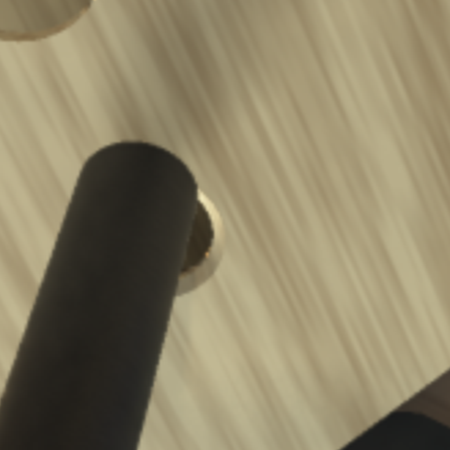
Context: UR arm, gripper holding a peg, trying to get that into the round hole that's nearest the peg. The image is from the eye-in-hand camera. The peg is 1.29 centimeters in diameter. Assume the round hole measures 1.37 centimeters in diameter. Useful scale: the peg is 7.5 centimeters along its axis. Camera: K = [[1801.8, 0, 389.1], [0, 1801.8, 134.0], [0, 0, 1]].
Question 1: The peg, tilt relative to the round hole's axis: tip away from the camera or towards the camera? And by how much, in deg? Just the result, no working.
Towards, 5 degrees

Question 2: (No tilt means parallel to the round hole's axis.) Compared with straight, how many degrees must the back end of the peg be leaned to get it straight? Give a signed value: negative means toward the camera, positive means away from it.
-5°

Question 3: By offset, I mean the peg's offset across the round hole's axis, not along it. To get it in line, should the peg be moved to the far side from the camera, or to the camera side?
To the far side from the camera, 8 mm.

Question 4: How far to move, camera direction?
8 mm away from the camera.

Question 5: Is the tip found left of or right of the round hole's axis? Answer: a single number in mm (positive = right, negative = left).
-3
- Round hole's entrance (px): x=150, y=236
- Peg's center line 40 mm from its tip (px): x=65, y=437
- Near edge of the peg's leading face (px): x=150, y=148
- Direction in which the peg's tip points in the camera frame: [0.05, -0.54, 0.84]
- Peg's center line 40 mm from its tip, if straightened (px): x=75, y=411
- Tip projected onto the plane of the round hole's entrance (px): x=143, y=172
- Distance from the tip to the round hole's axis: 8 mm
